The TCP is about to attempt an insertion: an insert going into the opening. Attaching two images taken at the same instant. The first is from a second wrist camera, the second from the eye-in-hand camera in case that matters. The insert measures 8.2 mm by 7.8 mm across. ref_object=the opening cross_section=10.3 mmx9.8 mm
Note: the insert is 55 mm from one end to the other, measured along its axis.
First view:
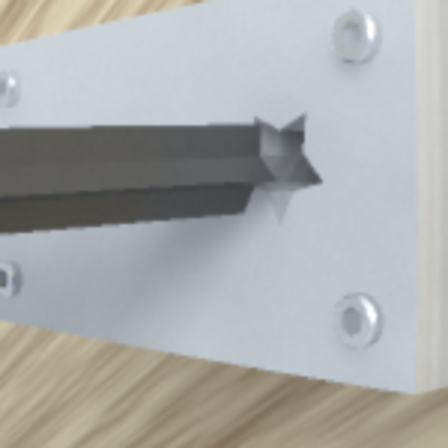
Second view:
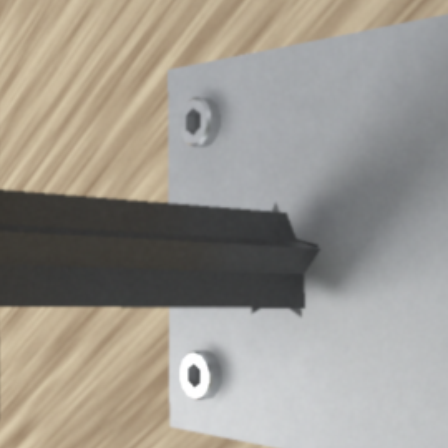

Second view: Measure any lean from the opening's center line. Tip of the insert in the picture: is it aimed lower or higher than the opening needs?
lower
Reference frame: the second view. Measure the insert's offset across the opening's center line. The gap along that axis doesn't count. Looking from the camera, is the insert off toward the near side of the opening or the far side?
Near side
